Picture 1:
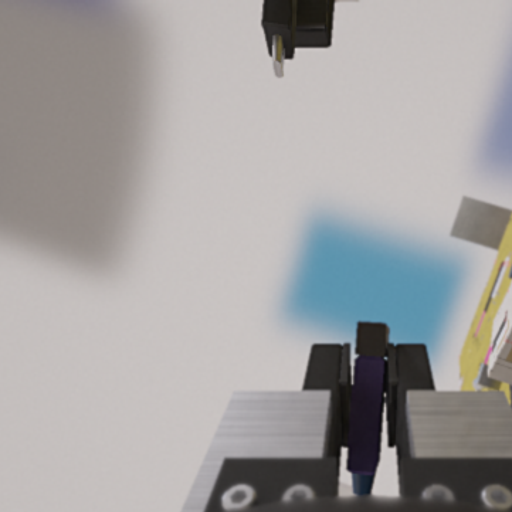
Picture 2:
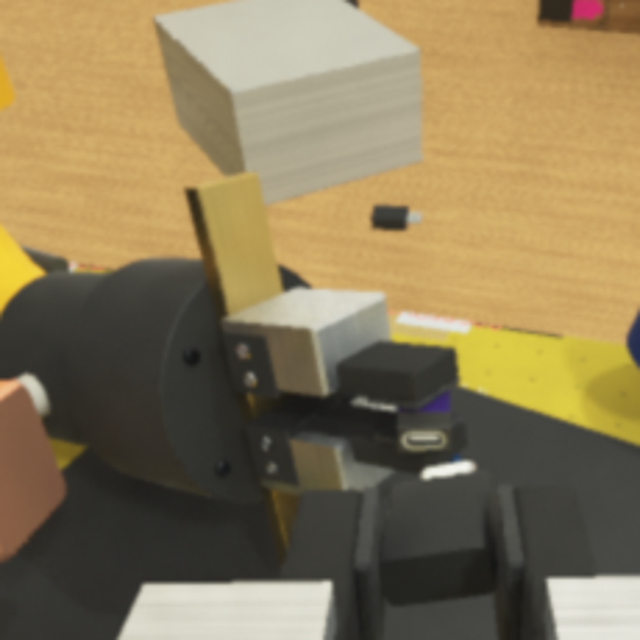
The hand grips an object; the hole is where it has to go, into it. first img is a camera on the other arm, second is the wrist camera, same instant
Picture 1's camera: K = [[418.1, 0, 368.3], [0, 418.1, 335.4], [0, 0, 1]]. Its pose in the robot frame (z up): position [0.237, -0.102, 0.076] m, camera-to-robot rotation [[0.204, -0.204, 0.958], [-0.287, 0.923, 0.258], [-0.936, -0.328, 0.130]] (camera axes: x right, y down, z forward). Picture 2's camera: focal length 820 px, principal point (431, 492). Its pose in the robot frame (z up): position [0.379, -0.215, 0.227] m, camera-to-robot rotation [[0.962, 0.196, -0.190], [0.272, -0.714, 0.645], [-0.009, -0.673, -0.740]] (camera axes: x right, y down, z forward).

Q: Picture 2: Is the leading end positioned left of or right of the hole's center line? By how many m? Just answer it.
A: 0.005 m right
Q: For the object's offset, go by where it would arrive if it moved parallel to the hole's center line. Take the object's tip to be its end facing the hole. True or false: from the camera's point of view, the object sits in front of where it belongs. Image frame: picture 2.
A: True
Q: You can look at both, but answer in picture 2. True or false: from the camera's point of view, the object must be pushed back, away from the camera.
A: True
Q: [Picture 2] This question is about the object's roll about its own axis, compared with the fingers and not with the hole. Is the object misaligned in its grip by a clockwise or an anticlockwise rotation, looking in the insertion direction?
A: Anticlockwise
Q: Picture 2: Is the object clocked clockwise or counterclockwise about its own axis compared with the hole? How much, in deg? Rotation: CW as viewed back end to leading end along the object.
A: 13° counterclockwise
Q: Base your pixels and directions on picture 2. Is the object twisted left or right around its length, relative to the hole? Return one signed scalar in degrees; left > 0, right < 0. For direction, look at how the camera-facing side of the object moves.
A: 13
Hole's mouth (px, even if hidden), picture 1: (374, 323)
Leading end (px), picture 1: (277, 69)
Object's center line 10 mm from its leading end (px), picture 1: (279, 32)
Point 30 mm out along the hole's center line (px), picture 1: (383, 205)
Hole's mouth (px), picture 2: (424, 440)
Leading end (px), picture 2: (449, 471)
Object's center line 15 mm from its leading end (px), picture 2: (442, 528)
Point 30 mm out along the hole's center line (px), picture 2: (423, 509)
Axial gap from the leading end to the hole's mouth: 0.069 m
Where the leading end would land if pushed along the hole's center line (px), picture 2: (442, 310)
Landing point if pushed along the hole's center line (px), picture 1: (255, 317)
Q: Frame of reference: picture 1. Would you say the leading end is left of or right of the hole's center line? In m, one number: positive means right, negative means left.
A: -0.030
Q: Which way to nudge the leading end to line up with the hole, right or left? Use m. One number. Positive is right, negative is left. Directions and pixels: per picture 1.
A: 0.030
